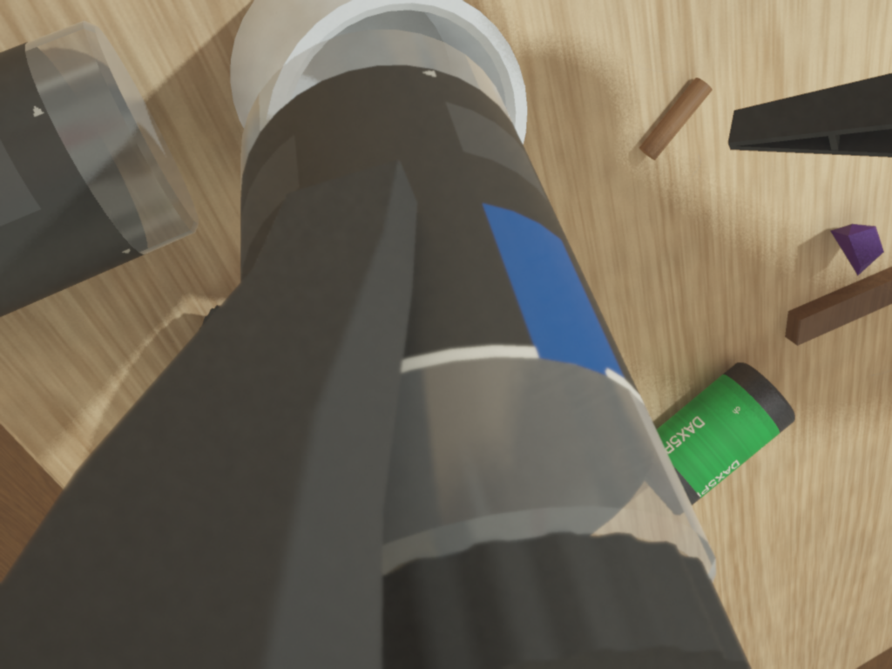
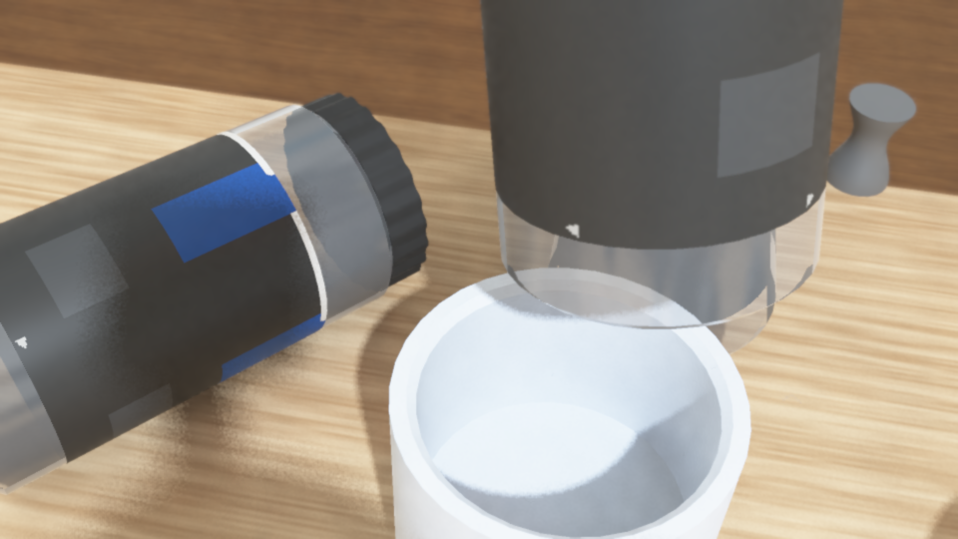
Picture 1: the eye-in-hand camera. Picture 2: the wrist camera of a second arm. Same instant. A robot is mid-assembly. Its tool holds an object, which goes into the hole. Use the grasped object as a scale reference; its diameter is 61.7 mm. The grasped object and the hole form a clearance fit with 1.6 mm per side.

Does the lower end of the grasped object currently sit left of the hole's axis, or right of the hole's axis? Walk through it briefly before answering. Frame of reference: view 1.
Leading end at (378, 156), hole at (404, 136)
Gap along the axis ≈ 32.7 mm
Pushed straight in, it lands at (341, 115)
Its miss has a component of 61.4 px left
Scale that way ≈ 3.56 px/mm
Offset = 61.4 / 3.56 = 17.2 mm
So: left

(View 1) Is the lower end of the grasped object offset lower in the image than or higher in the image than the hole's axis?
higher

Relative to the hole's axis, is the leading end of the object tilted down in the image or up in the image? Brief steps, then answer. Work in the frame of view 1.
Leading end at (378, 156)
50 mm back along its center line: (412, 305)
If it were straight, that would be at (462, 249)
The difference has a component of 52.0 px down in the image
At about 4.77 px/mm, that's 52.0 / 4.77 = 10.9 mm
Its tail end leans asin(10.9 / 50) = 13° that way, so its leading end points up in the image
So: up

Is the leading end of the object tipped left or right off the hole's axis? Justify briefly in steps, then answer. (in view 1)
Leading end at (378, 156)
50 mm back along its center line: (412, 305)
If it were straight, that would be at (462, 249)
The difference has a component of 47.7 px left
At about 5.19 px/mm, that's 47.7 / 5.19 = 9.2 mm
Its tail end leans asin(9.2 / 50) = 11° that way, so its leading end points right
So: right
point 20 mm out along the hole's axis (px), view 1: (429, 160)
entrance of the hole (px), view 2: (569, 395)
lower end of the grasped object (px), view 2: (656, 248)
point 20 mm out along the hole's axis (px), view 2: (578, 333)
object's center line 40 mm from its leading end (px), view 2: (657, 53)
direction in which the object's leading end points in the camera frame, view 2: [0.08, 0.86, 0.50]
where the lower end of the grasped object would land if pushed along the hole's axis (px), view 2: (634, 354)

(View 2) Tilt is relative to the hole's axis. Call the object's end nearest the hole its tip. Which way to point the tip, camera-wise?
Away from the camera.
